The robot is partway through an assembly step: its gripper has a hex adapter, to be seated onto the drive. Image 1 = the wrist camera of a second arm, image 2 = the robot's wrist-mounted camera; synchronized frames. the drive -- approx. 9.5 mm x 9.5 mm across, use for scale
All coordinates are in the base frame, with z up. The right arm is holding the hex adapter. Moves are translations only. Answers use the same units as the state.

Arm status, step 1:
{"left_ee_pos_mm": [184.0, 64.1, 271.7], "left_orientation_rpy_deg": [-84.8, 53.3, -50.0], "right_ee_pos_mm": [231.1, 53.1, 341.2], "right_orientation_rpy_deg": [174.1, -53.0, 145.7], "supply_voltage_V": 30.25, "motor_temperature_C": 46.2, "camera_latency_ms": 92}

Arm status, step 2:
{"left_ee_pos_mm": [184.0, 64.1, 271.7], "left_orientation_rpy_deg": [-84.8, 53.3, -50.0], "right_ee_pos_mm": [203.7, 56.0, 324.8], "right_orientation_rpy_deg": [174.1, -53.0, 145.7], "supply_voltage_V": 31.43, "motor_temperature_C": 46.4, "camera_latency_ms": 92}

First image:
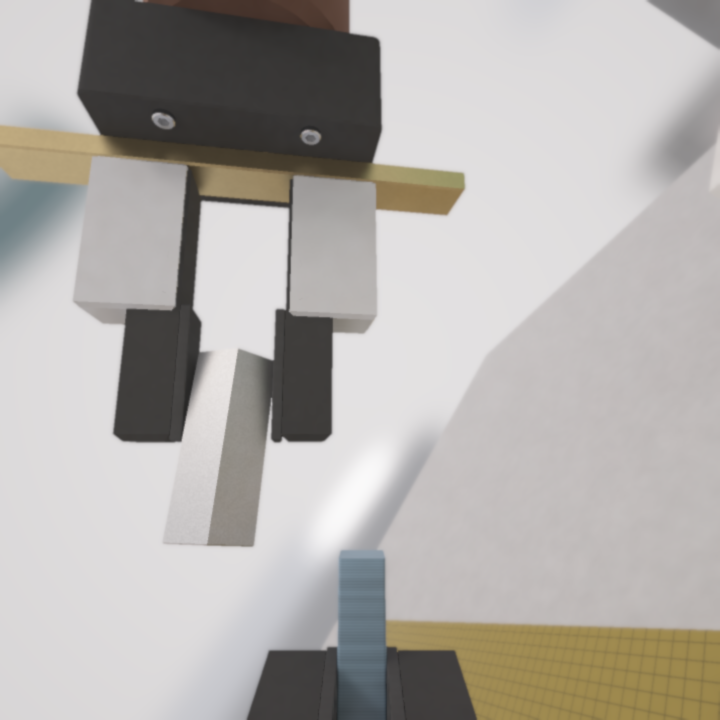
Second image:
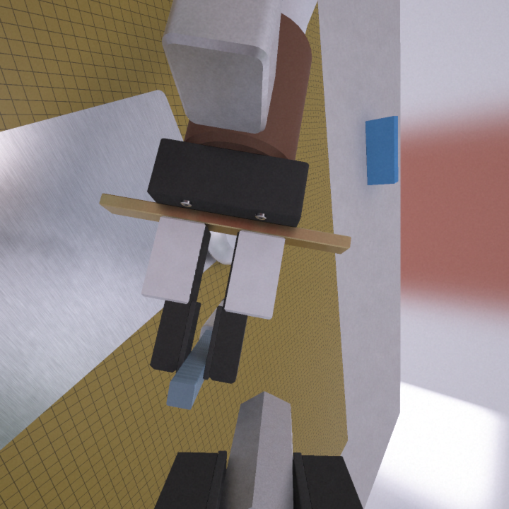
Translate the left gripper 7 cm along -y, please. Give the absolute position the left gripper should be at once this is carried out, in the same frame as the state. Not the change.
[184.0, -5.9, 271.7]
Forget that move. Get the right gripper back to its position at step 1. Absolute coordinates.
[231.1, 53.1, 341.2]
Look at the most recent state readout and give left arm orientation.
[-84.8, 53.3, -50.0]
